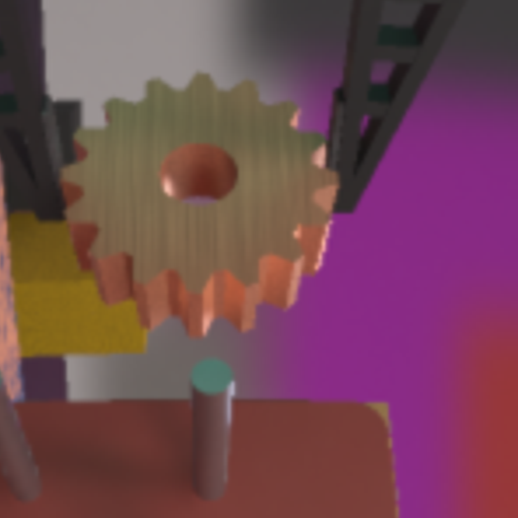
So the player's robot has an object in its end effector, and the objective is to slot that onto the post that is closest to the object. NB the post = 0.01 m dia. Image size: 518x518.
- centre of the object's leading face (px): [199, 225]
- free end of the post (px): [212, 376]
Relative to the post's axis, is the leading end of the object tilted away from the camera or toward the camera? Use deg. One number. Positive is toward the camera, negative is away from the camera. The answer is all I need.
-10
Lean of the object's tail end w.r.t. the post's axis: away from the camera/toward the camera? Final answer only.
toward
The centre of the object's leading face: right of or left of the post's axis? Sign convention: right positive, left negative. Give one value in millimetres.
-3
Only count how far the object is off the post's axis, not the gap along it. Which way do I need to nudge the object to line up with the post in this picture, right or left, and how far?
Right, 3 mm
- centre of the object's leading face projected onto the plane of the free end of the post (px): [199, 394]
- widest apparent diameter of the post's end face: 42 px
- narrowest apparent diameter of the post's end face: 35 px
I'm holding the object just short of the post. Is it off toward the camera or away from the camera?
It's off toward the camera.
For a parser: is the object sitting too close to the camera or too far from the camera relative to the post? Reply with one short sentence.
It is too close to the camera.
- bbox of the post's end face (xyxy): [191, 358, 232, 393]
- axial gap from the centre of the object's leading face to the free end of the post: 59 mm
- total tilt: 10 degrees
